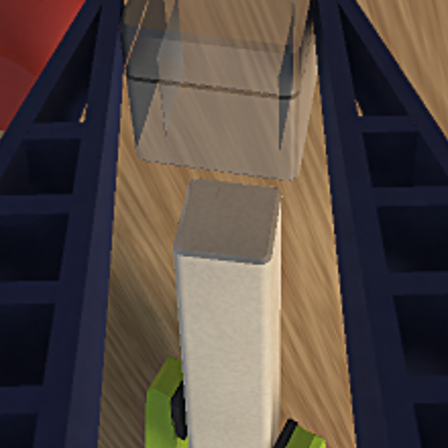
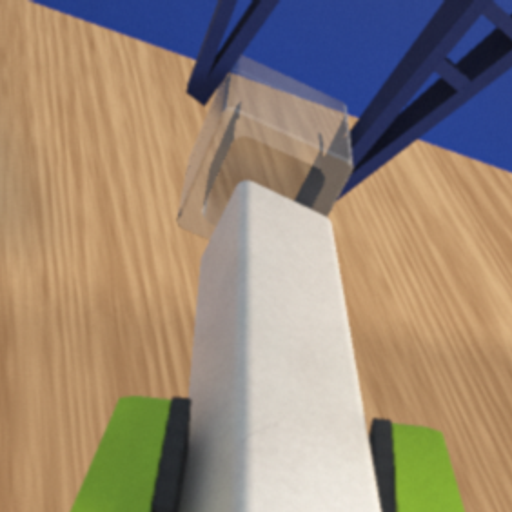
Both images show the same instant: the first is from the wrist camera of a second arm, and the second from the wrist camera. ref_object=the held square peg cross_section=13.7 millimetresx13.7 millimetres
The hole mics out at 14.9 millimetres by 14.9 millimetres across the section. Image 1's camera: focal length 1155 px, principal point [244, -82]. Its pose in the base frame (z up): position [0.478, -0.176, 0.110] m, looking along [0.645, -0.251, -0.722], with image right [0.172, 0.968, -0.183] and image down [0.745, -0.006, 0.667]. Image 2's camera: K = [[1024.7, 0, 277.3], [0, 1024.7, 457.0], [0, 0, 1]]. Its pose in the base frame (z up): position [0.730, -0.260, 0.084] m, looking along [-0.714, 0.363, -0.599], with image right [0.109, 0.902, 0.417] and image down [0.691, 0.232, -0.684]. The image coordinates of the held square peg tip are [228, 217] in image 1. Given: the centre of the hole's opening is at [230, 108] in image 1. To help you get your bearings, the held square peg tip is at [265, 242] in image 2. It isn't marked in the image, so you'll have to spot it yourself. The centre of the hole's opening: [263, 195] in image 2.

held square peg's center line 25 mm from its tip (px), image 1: [231, 323]
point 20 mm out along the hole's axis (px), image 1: [235, 199]
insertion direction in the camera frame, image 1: [-0.02, -0.75, -0.66]
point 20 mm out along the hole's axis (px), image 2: [259, 260]
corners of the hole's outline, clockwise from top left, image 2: [236, 131], [329, 173], [287, 255], [198, 218]
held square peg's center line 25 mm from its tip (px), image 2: [268, 331]
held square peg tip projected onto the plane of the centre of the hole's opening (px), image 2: [268, 178]
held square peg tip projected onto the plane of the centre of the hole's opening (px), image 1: [223, 125]
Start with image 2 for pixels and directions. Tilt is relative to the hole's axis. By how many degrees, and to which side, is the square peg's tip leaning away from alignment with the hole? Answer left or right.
1.8 degrees, left
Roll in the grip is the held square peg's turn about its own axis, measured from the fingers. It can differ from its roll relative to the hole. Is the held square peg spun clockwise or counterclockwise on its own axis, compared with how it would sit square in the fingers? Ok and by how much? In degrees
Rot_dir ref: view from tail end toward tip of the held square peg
clockwise, 20.6°
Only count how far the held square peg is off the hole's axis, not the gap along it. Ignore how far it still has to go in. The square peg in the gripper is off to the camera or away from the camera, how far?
To the camera, 2.9 mm.
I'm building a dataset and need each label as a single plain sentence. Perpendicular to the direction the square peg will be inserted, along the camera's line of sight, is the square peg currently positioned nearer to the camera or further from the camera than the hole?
It is positioned nearer to the camera.
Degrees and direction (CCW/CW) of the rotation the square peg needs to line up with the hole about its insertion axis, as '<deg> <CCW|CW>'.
2.1 CCW
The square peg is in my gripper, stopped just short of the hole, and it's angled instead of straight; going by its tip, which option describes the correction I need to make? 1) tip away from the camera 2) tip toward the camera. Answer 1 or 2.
2
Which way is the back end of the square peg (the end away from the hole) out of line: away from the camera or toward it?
Toward it
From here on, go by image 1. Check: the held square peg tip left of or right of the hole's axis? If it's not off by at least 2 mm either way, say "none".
none
